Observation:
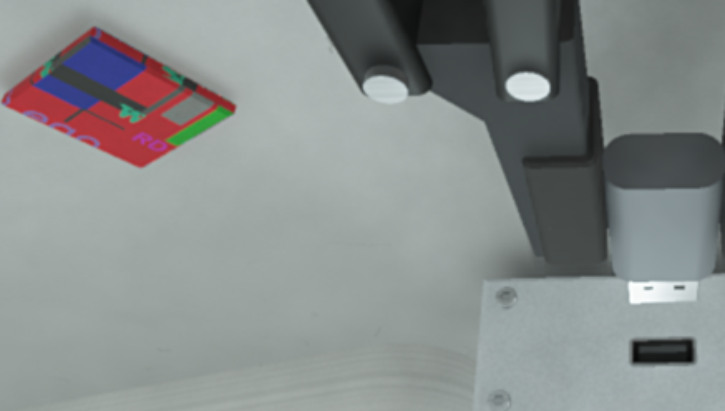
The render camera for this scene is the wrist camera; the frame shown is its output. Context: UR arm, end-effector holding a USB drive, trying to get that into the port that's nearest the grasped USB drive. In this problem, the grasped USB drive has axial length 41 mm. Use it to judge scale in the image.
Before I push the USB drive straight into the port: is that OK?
Yes. It's lined up and straight, so guide it straight in.
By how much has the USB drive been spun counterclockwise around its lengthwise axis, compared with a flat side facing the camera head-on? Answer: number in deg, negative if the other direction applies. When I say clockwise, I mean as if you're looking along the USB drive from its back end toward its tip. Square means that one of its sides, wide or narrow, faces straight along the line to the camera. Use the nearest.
2
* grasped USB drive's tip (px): (663, 290)
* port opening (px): (662, 351)
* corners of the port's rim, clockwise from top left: (631, 340), (693, 339), (694, 362), (632, 364)
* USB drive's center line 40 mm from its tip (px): (664, 163)
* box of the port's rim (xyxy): [631, 339, 694, 364]
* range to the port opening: 18.4 cm
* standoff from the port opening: 28.0 mm
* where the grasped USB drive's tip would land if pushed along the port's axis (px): (662, 350)
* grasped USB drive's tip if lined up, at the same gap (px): (663, 291)
